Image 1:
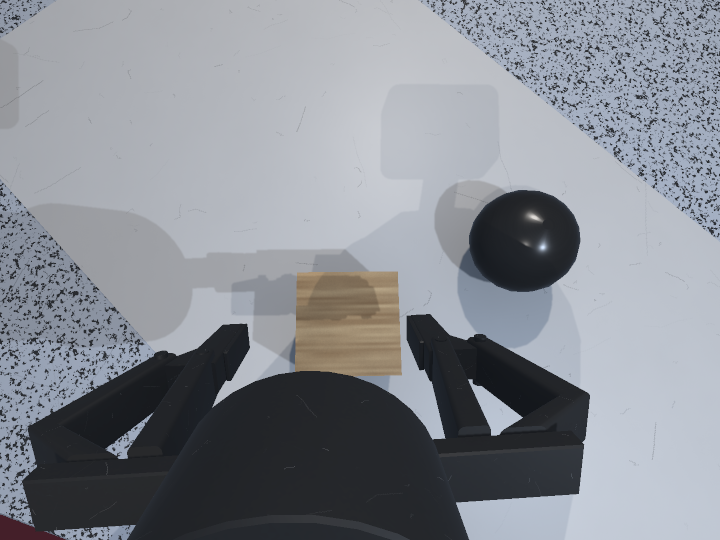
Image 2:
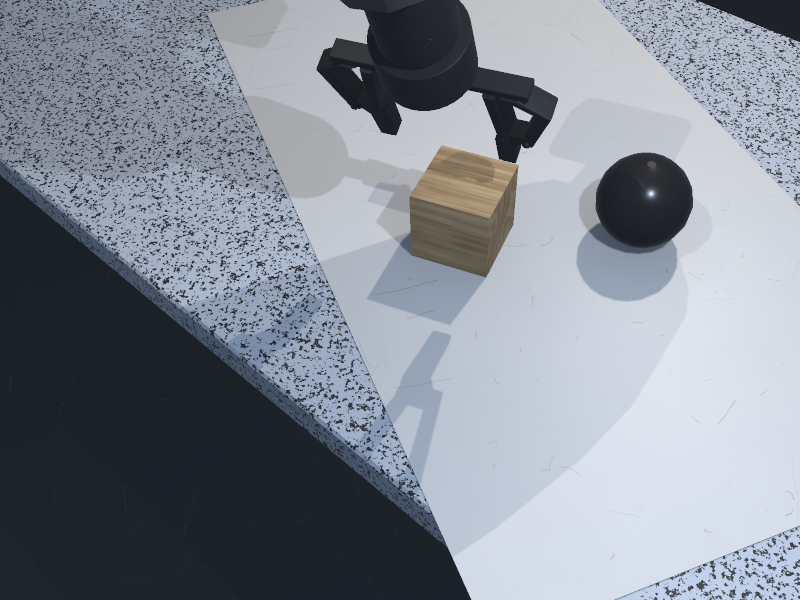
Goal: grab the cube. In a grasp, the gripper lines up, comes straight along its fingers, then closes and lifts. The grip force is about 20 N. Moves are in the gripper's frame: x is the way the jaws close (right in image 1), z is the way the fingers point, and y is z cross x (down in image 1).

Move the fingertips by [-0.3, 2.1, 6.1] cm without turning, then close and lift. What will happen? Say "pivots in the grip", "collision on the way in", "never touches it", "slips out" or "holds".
collision on the way in
